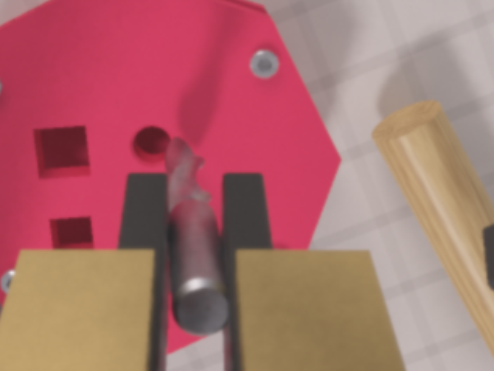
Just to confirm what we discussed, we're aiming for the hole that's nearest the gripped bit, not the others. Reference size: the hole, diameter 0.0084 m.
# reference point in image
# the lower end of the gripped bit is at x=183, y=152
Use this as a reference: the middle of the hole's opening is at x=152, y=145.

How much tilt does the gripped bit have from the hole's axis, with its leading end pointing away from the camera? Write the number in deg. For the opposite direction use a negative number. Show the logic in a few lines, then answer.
If it were straight, the gripped bit would be seen about 17° from end-on
It's seen about 17° from end-on
Its tail end leans 17 - 17 = 0°
Answer: 0
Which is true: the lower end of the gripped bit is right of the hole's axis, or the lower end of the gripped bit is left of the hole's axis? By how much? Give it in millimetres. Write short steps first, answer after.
Leading end at x=183, y=152, hole at x=152, y=145
Gap along the axis ≈ 3.5 mm
Pushed straight in, it lands at x=183, y=148
Its miss has a component of 31.6 px right
Scale that way ≈ 4.71 px/mm
Offset = 31.6 / 4.71 = 6.7 mm
Answer: Right, 6.7 mm
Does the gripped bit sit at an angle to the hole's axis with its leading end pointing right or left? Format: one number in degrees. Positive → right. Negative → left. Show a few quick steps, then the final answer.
Leading end at x=183, y=152
50 mm back along its center line: x=195, y=251
If it were straight, that would be at x=178, y=252
The difference has a component of 16.8 px right
At about 6.68 px/mm, that's 16.8 / 6.68 = 2.5 mm
Its tail end leans asin(2.5 / 50) = 3° that way, so its leading end points left
Answer: -3
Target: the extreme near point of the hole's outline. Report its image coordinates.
x=154, y=126
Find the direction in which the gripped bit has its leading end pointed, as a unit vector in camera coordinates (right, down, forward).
[-0.05, -0.21, 0.98]
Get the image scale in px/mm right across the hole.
4.7
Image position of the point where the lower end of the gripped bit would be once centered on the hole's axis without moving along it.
x=151, y=150
